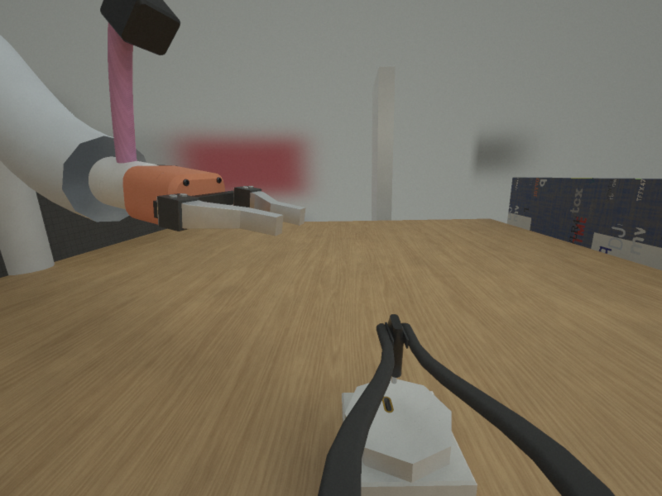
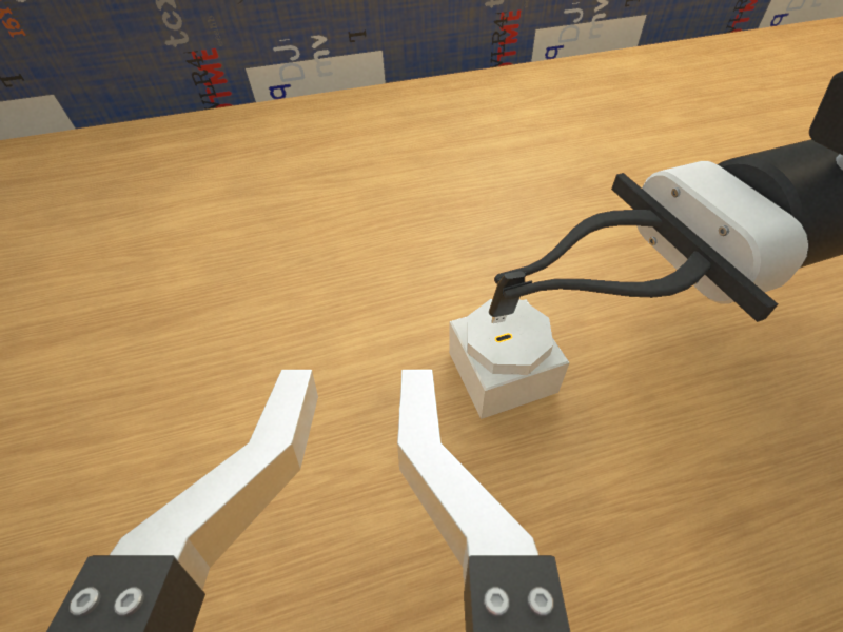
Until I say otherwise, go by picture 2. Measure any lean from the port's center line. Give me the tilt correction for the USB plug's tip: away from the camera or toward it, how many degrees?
Away from the camera, 4°
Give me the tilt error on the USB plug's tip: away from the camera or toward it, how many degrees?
Toward the camera, 4°
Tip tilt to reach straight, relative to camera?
4° away from the camera.
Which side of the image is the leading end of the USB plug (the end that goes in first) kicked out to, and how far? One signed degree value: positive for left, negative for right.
8°
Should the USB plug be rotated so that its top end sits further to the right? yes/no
no
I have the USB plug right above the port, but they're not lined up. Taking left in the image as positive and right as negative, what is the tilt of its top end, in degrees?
-8°
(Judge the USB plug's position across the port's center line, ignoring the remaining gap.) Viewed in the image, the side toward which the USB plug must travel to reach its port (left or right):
Right
